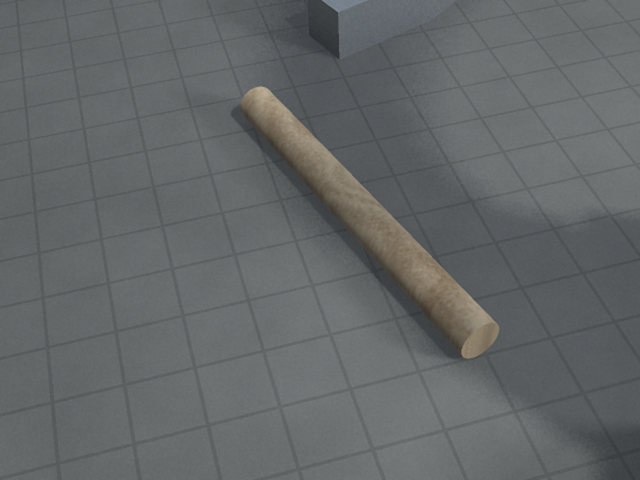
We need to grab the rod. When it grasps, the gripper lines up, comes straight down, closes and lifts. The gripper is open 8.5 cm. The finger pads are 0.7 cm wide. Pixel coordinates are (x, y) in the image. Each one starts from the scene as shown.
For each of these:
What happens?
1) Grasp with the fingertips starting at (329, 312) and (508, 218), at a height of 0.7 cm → It's held firmly, and lifts cleanly.
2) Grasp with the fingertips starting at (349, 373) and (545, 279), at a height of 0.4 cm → It's held firmly, and lifts cleanly.
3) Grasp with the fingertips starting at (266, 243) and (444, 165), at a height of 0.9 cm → It's held firmly, and lifts cleanly.
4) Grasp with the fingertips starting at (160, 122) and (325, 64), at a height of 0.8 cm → The fingers miss it, and close on air.
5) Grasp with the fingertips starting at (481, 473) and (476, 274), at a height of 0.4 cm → A finger catches its edge, and pushes it aside.
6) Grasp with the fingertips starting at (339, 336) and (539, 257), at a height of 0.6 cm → It's held firmly, and lifts cleanly.
